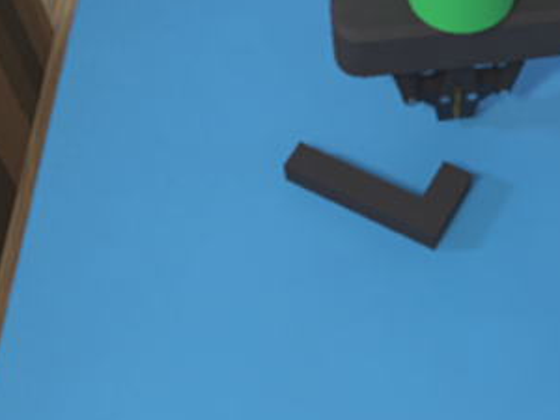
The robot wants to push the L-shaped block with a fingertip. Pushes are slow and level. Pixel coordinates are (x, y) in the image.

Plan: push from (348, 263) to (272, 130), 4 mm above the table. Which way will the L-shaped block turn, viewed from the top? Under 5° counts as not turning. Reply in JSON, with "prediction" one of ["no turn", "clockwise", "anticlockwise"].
{"prediction": "clockwise"}
